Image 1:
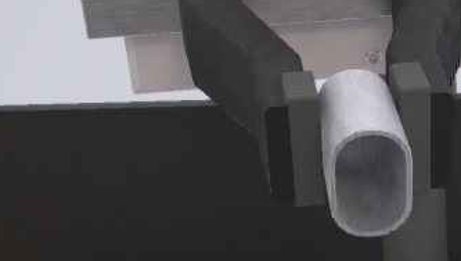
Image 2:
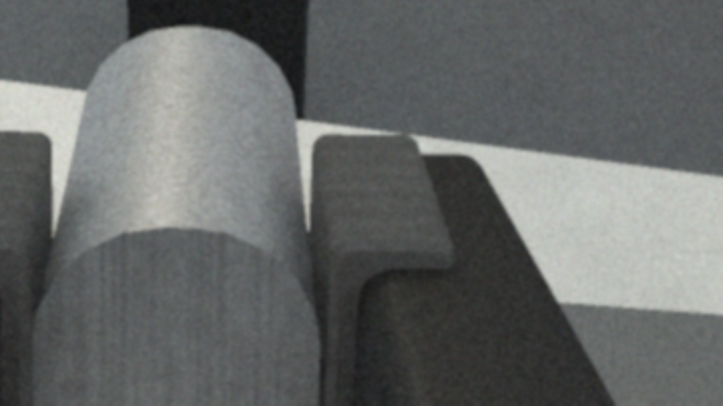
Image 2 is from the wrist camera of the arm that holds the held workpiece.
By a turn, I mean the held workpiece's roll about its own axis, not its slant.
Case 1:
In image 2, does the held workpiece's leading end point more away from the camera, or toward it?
Away
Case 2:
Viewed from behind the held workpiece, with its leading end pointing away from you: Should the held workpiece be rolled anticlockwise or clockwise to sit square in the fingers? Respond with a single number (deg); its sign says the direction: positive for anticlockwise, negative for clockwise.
-1
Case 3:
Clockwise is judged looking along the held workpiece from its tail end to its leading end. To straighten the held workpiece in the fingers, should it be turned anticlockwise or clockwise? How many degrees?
Clockwise, 1 degree
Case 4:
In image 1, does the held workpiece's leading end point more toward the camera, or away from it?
Toward
